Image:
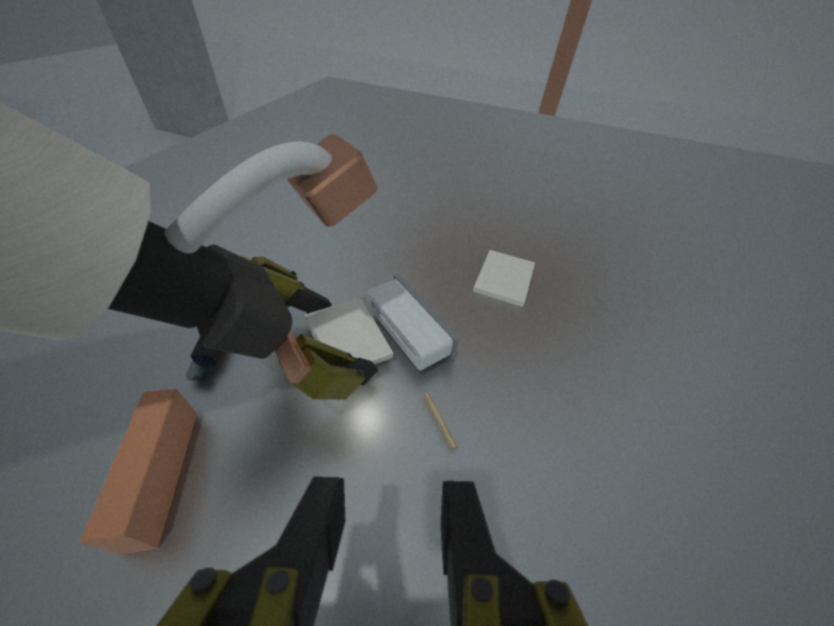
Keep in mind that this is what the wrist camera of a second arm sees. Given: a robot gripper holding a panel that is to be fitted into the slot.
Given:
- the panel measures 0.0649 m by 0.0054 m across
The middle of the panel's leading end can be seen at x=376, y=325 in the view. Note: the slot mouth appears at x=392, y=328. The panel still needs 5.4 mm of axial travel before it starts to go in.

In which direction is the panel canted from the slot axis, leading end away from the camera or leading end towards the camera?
Towards

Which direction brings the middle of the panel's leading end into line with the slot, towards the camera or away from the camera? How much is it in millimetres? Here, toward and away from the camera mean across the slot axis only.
Can't tell exactly from this view: somewhere between 19.0 mm towards and 9.0 mm towards. I'd look again from closer, or from another side.

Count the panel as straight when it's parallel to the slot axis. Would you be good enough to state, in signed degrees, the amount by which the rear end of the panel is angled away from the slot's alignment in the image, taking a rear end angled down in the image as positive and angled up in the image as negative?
-5°

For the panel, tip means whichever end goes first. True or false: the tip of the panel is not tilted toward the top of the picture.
True

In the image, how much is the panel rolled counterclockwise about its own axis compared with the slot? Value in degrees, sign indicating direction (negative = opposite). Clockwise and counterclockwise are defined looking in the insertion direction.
0
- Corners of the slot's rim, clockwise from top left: x=370, y=299, x=416, y=355, x=415, y=360, x=371, y=304
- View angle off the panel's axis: 76°
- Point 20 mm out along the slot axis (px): x=369, y=338
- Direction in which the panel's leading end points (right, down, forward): [0.88, -0.30, 0.37]
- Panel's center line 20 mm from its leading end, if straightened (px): x=353, y=335
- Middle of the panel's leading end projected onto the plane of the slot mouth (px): x=381, y=322
